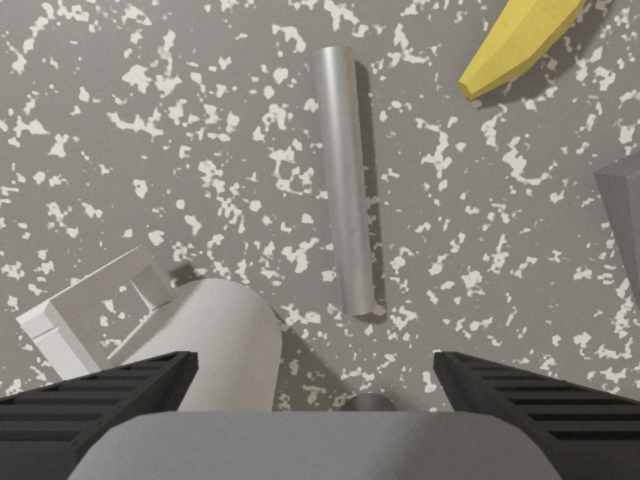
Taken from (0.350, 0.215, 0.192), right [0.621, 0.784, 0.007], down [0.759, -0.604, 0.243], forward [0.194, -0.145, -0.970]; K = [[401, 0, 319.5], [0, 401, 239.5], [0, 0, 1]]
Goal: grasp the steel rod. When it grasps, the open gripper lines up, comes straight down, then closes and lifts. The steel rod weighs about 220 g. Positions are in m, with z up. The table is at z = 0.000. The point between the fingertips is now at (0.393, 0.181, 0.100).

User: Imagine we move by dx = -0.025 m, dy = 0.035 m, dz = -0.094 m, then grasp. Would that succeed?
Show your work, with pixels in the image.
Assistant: Open fingertips: (276, 169) and (407, 170)
Their height above the table: 0.005 m
Way in: clear.
The fingers overlap it by 0.012 m from their tips.
Width at the pads: 0.017 m
Once gripped, the pads press on it about 5° from head-on.
Weight: about 220 g
Center of mass: (346, 189), 0.009 m horizontally from the middle of where it's gripped
The pads can hold that.
Answer: Yes.

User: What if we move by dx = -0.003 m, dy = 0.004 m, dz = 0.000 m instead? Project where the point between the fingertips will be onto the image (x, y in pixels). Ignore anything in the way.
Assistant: (321, 341)

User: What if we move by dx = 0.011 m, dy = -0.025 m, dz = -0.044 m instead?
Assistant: (283, 356)

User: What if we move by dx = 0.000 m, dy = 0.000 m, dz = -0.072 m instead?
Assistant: (316, 270)

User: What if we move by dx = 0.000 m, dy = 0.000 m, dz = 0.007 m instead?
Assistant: (316, 374)

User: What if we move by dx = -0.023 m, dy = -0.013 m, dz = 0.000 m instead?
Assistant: (218, 324)

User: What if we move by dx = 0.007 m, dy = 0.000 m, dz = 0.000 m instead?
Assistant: (332, 378)

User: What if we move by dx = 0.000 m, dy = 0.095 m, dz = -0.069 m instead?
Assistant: (508, 128)

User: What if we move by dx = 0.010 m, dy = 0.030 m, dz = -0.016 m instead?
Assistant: (419, 297)
